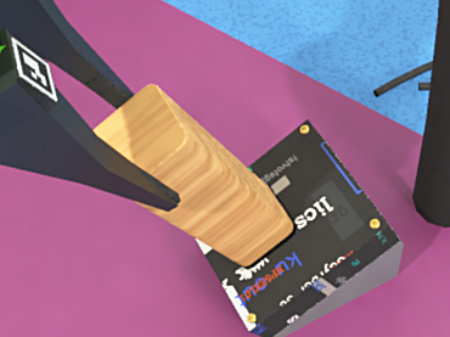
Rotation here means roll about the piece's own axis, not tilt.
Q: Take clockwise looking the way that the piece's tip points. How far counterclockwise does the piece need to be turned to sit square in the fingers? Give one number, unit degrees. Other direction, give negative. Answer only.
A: -12

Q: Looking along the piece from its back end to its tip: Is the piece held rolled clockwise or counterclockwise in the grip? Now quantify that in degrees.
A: 12 degrees counterclockwise

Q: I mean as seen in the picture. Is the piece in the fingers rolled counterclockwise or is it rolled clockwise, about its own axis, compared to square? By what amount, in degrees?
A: 12 degrees counterclockwise
